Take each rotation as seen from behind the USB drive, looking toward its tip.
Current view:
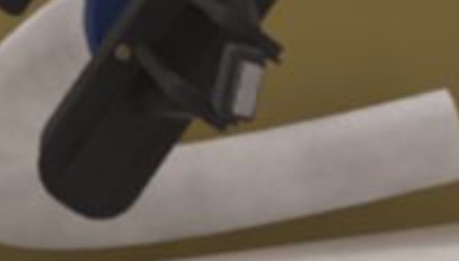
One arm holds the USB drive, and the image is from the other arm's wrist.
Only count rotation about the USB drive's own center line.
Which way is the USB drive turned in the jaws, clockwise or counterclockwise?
clockwise
